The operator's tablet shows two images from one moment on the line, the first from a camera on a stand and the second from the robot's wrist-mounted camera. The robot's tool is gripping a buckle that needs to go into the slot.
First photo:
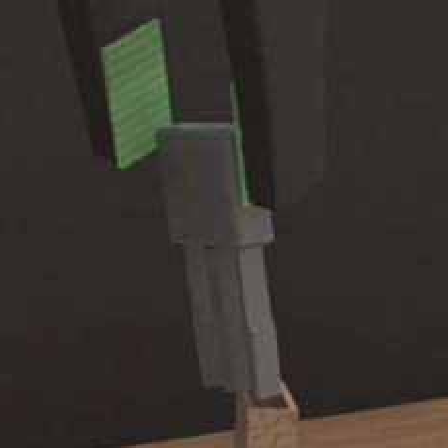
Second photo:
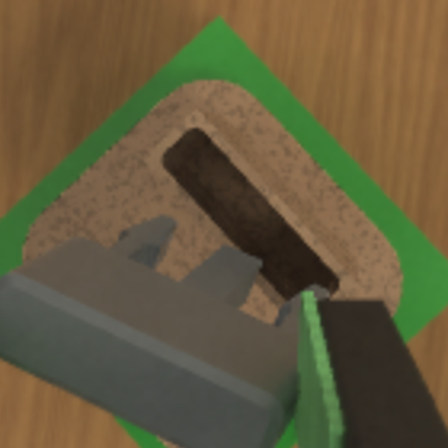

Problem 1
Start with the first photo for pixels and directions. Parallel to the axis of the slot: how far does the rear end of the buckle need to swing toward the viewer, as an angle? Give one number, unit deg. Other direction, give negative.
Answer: -0.8
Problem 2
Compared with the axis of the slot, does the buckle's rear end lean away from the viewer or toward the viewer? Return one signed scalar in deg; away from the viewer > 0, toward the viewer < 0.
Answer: -0.8
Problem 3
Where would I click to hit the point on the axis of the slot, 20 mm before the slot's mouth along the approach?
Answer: (271, 290)
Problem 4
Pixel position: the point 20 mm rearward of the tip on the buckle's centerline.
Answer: (227, 285)
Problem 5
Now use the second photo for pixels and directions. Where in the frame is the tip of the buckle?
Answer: (237, 271)
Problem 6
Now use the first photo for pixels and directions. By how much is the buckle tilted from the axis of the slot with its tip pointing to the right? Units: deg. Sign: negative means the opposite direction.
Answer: +10.5
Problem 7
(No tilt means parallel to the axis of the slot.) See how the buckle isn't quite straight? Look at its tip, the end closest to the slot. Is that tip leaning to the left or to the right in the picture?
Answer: Right
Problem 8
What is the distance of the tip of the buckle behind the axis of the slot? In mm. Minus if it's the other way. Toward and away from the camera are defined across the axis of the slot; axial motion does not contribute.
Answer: -3.8
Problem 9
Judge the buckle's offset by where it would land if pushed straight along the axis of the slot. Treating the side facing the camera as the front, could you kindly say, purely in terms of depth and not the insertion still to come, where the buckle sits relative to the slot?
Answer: In front of it
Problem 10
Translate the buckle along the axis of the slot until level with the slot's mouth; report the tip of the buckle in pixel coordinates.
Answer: (241, 397)
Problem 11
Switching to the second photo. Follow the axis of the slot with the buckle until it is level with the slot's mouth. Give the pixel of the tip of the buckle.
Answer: (237, 270)
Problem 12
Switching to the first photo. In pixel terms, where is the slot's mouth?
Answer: (266, 394)
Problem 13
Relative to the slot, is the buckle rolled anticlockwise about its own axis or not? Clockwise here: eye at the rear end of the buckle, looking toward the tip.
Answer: Yes
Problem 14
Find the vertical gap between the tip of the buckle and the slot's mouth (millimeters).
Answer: 1.4
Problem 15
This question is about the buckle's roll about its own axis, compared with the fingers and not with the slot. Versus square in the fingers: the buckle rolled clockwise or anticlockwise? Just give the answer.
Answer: Clockwise
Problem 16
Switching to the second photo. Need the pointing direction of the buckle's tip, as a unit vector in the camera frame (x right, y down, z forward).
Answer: [0.25, -0.05, 0.97]
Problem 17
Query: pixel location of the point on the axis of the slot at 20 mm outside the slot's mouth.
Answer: (238, 228)
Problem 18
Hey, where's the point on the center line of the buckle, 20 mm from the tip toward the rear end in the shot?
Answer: (199, 306)
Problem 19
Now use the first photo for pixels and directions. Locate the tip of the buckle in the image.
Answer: (241, 389)
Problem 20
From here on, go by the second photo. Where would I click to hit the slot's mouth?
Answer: (249, 221)
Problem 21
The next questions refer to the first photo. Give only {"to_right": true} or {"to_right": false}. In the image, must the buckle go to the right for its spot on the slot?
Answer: {"to_right": true}
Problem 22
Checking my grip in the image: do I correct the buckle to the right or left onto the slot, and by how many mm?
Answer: Right, 4.7 mm
